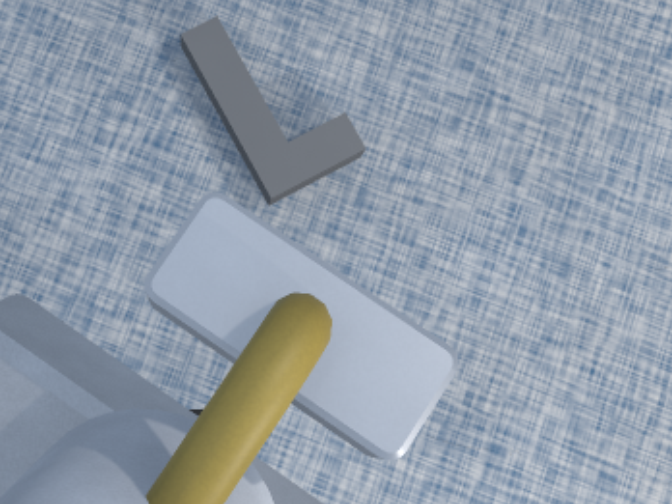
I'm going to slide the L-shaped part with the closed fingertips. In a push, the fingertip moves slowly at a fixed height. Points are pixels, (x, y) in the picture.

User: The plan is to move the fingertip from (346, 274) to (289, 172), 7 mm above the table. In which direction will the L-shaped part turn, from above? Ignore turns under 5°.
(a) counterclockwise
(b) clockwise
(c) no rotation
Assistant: c
